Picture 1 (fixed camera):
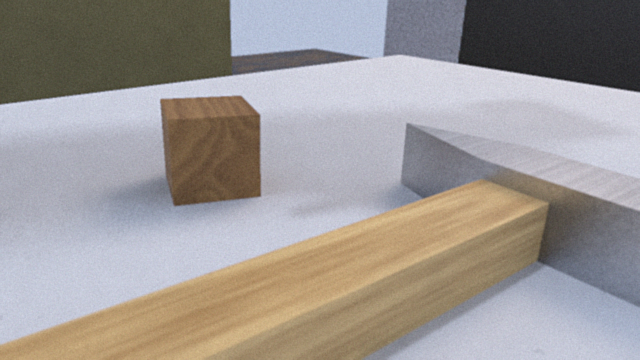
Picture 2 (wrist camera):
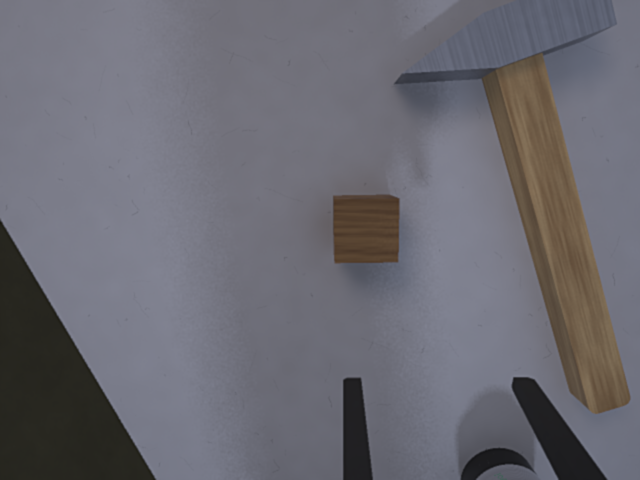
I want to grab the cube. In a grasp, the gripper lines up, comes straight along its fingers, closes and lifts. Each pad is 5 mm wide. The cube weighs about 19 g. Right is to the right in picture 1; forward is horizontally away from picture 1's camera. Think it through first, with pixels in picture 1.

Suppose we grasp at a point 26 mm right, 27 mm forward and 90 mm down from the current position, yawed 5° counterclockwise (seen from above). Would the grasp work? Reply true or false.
Open fingertips: [185, 121] and [215, 157]
Their height above the table: 19 mm
Way in: clear.
The fingers overlap it by 13 mm from their tips.
Width at the pads: 32 mm
Once gripped, the pads press on it about 5° from head-on.
Weight: about 19 g
Center of mass: [209, 147]
The pads can hold that.
Answer: true
